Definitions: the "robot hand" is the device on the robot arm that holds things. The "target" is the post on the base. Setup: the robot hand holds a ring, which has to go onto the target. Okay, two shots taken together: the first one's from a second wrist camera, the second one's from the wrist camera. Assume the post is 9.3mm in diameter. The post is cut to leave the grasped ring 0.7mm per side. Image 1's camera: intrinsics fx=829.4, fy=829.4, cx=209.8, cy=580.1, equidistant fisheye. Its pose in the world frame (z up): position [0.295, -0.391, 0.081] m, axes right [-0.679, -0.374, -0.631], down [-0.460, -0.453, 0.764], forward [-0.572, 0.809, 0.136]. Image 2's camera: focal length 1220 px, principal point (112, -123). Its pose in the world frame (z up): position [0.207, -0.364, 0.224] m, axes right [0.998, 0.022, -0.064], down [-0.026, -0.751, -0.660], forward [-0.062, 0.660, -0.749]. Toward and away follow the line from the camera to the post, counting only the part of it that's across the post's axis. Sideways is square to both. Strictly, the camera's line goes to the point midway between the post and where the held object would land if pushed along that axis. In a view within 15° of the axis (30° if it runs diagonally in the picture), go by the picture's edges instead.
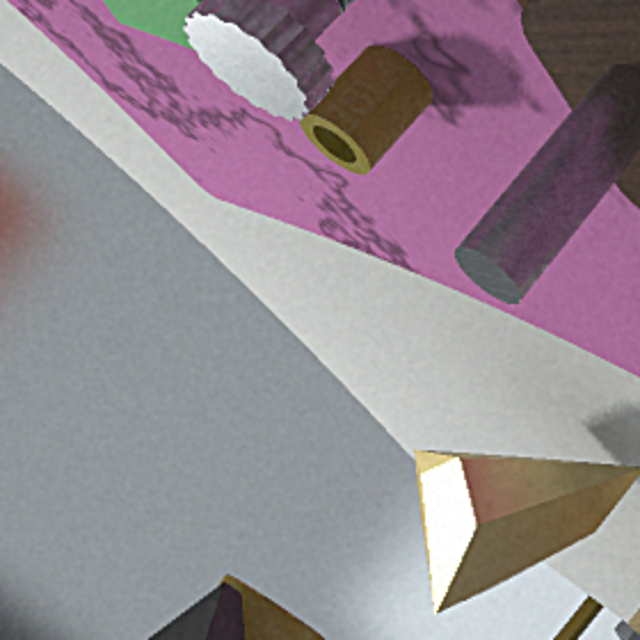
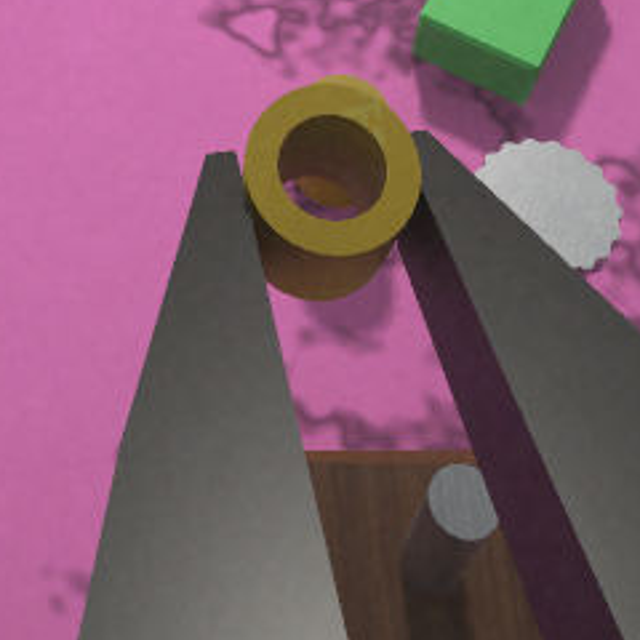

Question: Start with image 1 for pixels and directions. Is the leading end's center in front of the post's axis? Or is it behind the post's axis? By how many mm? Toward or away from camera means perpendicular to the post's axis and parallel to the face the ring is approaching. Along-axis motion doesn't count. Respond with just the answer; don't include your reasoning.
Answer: behind, 26.3 mm
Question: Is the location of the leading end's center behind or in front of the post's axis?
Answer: behind
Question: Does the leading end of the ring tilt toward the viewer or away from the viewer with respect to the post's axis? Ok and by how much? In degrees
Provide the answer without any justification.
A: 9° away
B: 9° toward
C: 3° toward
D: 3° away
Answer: A
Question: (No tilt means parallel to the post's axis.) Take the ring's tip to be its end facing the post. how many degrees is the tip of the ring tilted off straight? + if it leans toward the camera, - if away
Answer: -9°
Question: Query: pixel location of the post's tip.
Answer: (487, 276)
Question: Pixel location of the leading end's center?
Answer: (276, 607)
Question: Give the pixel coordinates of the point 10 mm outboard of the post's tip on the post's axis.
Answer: (434, 340)
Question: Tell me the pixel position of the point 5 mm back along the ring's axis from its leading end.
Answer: (256, 636)
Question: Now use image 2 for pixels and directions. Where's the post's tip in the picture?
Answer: (464, 501)
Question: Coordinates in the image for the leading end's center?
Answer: (313, 223)
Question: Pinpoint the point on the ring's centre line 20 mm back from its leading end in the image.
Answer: (330, 170)
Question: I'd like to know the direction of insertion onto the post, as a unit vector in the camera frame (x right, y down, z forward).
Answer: [0.06, 0.66, 0.75]
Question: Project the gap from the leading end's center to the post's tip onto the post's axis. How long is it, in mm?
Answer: 46.5 mm
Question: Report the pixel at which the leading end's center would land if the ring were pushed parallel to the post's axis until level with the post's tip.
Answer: (293, 370)
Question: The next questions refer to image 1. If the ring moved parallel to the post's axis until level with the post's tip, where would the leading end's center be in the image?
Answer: (483, 355)
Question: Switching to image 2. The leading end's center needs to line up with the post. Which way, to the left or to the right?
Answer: right
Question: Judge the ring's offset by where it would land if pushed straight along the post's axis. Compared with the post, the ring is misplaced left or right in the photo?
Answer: Left
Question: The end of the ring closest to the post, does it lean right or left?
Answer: It leans left.
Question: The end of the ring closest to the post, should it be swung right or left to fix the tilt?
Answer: It should be swung right.
